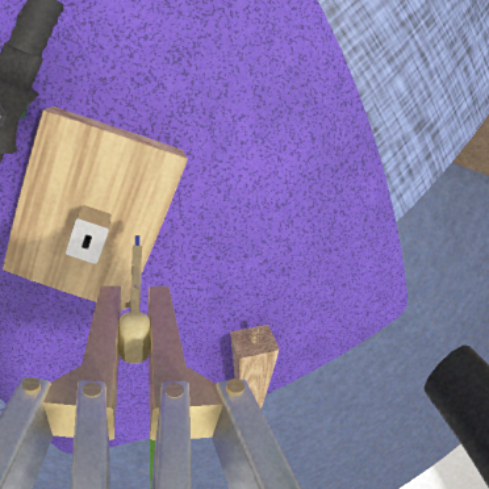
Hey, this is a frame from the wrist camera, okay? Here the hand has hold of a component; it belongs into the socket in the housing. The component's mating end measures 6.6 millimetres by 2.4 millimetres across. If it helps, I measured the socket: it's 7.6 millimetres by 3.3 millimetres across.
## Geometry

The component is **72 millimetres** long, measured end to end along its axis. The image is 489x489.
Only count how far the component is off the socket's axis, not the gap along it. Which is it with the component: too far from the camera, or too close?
Too close to the camera, 7.5 mm.

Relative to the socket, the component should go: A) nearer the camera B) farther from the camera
B

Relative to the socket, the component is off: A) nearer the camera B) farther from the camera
A

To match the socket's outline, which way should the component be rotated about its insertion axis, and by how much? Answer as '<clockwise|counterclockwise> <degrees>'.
clockwise 19

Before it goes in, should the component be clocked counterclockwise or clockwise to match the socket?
clockwise

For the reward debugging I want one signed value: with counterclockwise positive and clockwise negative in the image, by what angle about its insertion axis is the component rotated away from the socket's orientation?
19°

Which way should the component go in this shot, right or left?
It should go left.

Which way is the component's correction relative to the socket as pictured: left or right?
Left

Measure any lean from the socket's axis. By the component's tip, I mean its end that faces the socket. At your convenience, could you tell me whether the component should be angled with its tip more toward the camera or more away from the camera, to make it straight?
Away

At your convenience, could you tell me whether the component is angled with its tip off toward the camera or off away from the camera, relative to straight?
Toward

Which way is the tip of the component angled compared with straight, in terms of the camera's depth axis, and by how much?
Toward the camera, 3°
